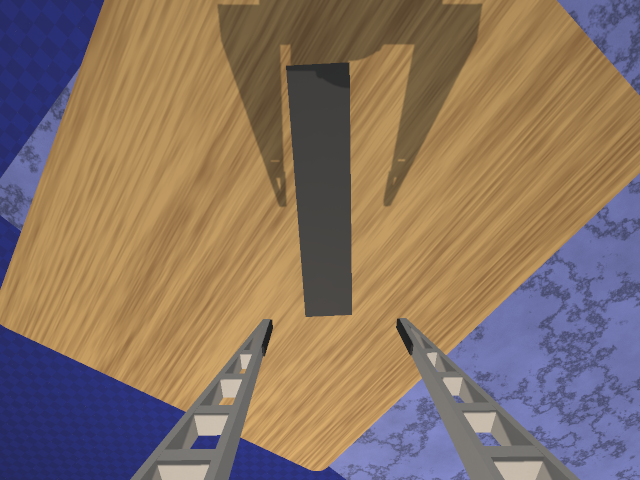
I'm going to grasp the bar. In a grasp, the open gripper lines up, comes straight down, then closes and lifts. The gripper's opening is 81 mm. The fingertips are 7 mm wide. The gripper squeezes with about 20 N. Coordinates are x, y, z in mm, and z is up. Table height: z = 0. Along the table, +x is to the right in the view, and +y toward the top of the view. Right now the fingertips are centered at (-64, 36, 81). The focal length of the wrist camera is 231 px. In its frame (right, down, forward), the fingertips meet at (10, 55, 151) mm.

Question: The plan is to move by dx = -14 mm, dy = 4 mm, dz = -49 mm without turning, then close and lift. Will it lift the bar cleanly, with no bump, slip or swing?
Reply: No
